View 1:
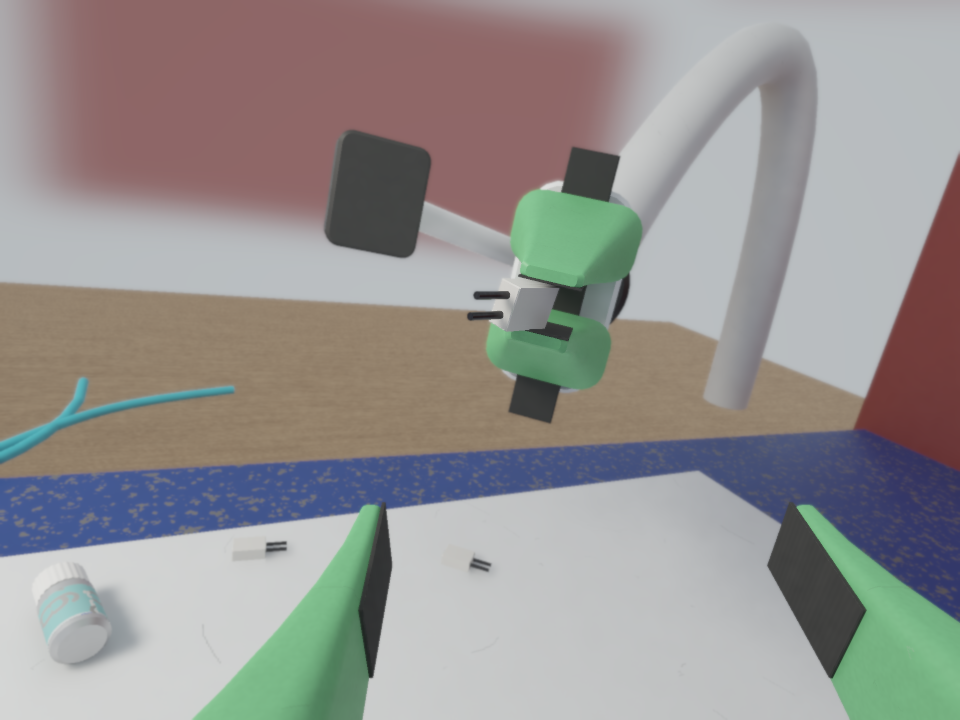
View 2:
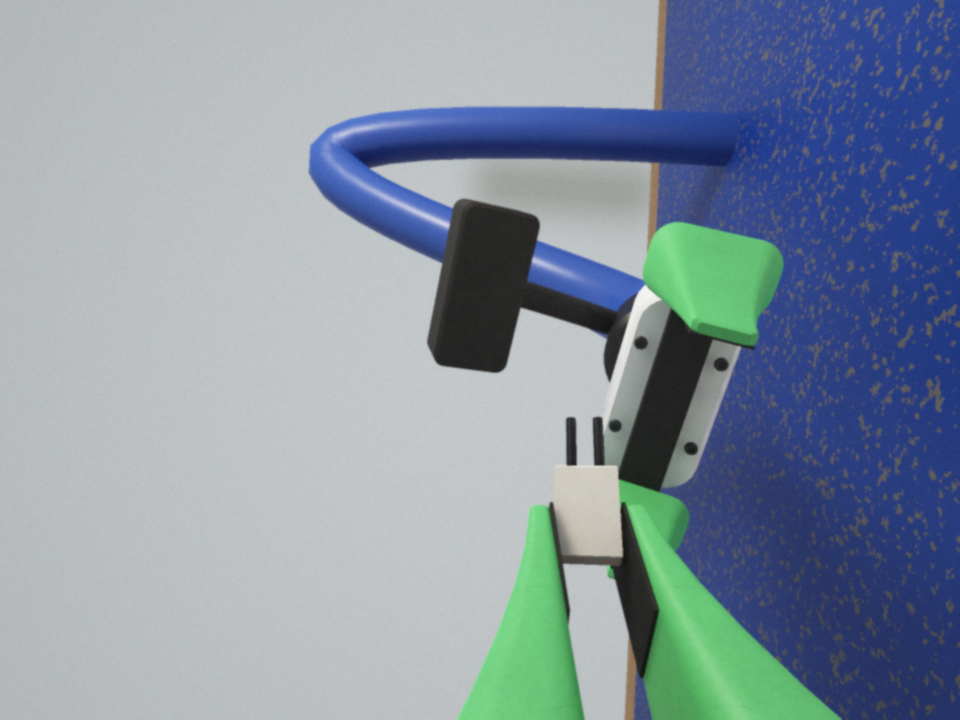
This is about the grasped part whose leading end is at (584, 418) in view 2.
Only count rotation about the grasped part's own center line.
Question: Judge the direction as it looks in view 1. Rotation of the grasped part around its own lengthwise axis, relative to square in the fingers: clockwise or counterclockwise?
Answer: clockwise
